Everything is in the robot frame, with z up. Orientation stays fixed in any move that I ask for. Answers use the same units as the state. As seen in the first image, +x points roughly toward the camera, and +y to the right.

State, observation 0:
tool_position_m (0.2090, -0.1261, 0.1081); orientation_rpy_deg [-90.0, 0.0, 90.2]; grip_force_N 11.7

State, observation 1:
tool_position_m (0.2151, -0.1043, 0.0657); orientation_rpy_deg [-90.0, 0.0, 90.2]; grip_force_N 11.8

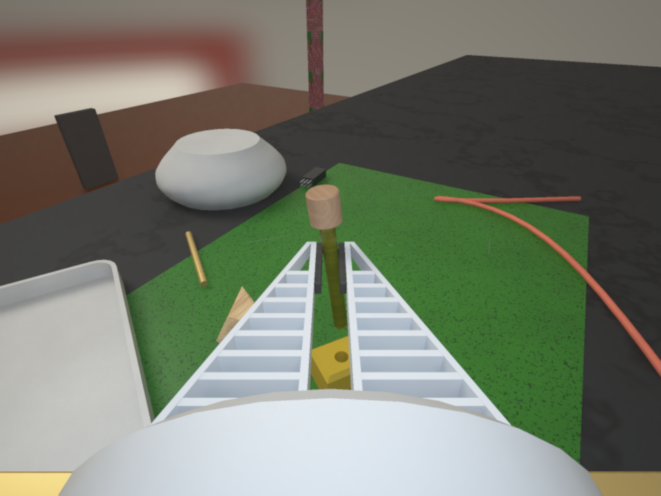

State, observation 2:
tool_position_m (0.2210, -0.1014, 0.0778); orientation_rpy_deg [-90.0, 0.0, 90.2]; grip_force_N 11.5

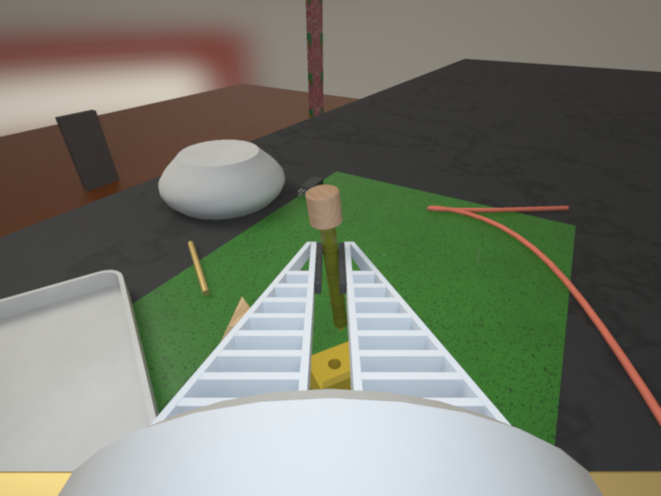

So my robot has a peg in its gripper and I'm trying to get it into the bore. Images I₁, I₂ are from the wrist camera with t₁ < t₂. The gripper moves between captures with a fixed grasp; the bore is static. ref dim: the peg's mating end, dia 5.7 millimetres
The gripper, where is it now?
(0.2210, -0.1014, 0.0778)
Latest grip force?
11.5 N
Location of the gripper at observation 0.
(0.2090, -0.1261, 0.1081)
